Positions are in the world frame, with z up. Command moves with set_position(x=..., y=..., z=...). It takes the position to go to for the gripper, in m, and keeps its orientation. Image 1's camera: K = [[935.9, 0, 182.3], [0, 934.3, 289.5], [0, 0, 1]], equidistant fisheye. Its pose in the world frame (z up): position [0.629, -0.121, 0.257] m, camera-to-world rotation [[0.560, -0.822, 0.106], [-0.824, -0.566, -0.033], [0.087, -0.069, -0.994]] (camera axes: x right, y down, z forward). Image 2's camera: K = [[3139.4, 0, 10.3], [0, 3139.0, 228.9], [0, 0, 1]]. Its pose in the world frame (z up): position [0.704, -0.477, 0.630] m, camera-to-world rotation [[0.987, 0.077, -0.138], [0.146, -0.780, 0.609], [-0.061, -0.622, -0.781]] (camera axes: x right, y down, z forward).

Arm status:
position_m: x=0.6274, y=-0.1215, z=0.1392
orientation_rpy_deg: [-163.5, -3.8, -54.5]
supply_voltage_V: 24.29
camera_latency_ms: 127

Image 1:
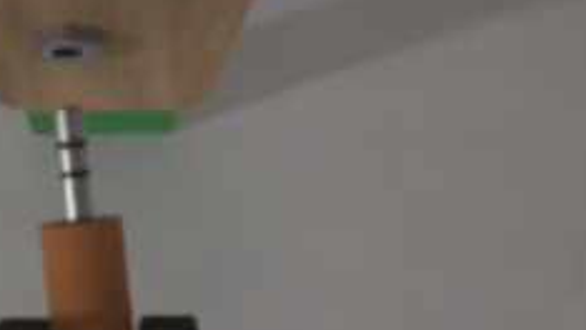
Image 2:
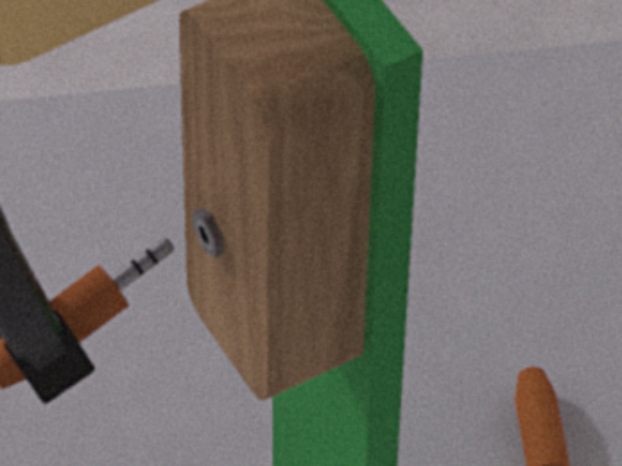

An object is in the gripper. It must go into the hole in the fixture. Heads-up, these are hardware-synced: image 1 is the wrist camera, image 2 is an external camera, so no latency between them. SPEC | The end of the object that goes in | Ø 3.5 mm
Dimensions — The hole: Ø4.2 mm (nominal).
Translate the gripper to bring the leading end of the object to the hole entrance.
set_position(x=0.6334, y=-0.1170, z=0.1368)
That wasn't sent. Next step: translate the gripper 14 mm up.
set_position(x=0.6274, y=-0.1215, z=0.1532)
